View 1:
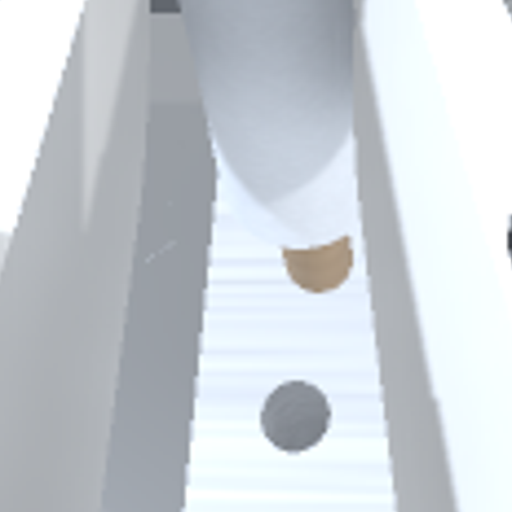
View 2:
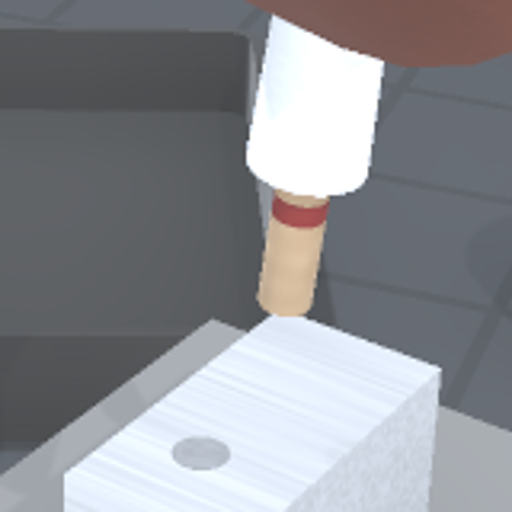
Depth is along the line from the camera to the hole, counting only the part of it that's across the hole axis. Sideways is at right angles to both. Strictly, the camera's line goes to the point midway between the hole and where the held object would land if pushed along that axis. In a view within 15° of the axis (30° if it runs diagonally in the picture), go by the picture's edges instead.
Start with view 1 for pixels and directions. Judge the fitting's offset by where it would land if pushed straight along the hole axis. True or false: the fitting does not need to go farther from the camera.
True

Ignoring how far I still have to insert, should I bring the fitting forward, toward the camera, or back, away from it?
I should bring it forward.

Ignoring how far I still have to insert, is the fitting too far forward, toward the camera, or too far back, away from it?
It's too far back.

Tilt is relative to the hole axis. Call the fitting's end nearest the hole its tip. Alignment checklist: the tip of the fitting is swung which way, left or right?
left

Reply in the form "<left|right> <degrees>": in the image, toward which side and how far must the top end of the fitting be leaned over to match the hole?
left 5

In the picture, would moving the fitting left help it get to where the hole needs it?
Yes

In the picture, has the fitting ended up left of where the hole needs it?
No

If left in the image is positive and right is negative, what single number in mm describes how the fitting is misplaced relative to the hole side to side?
-8.0 mm
